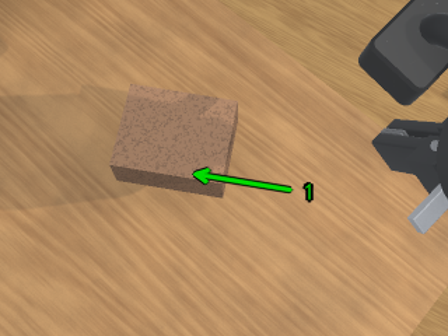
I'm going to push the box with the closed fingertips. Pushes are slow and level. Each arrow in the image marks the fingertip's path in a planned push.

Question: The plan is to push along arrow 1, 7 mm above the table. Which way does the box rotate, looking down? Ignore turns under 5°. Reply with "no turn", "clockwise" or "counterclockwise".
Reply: clockwise

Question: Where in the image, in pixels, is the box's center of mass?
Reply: [176, 141]

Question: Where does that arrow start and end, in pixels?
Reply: From [289, 189] to [195, 174]
